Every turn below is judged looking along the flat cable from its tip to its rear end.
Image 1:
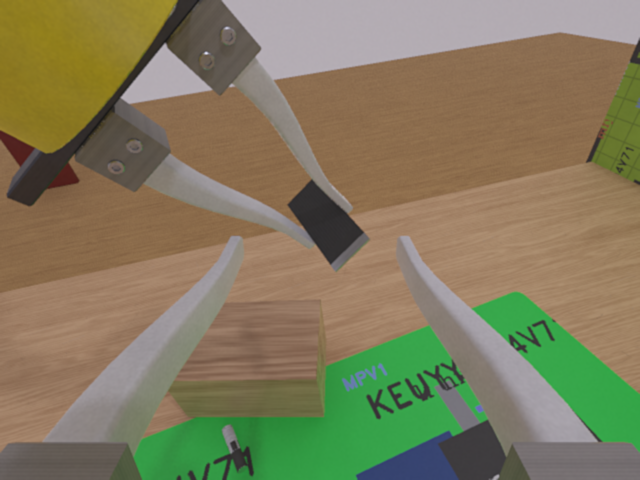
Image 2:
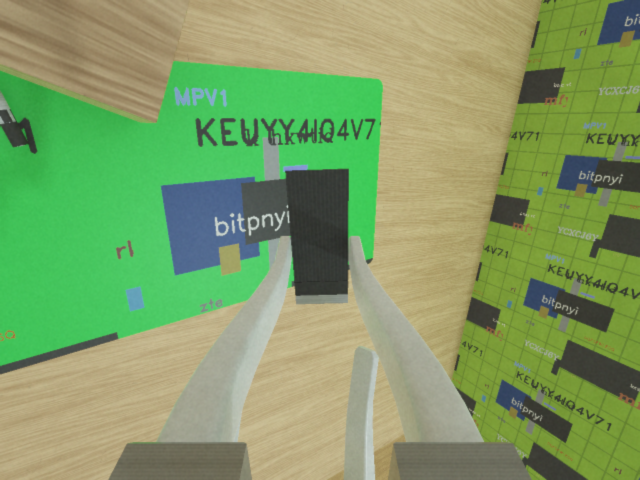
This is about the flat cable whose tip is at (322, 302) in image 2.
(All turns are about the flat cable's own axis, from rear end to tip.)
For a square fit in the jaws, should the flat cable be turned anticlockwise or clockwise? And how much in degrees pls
0°
